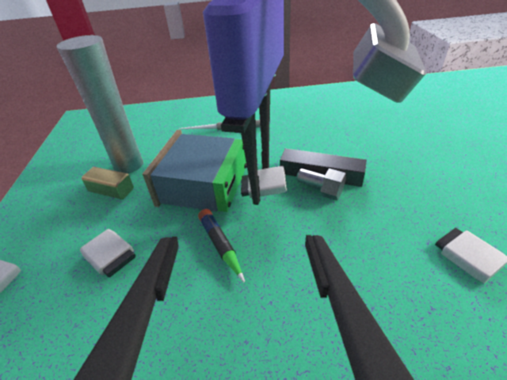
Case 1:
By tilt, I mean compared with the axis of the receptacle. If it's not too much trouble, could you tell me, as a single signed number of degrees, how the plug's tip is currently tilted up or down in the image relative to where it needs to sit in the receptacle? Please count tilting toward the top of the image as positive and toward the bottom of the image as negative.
-16°

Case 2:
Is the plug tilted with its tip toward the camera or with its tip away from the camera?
It's tilted 4° with its tip toward the camera.

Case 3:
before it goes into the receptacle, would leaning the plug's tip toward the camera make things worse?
yes

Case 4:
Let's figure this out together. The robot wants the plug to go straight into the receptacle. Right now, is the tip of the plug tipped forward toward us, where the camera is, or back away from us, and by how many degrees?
Forward toward us, 4 degrees.
